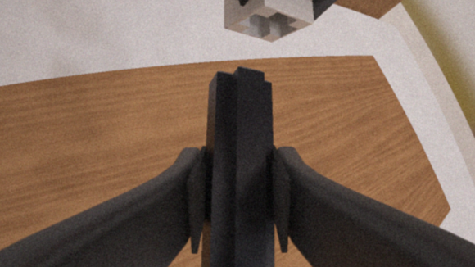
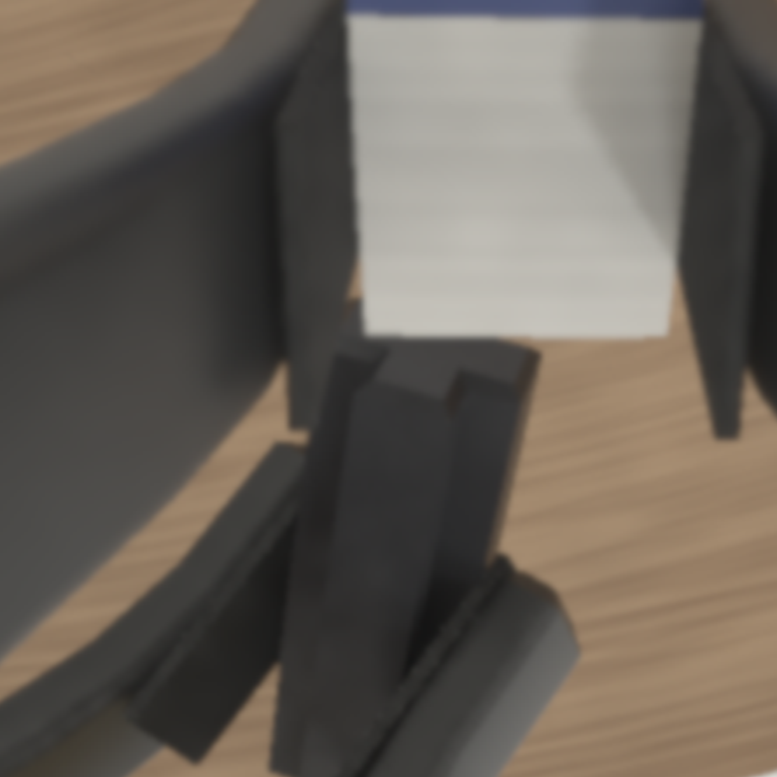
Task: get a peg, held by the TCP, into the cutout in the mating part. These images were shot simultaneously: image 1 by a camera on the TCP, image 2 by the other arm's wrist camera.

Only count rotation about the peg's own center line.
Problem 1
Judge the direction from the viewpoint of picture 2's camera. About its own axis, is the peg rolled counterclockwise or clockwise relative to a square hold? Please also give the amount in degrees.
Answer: Counterclockwise, 21.2 degrees

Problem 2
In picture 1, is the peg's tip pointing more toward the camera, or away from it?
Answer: Away

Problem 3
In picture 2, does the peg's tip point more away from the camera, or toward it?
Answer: Toward
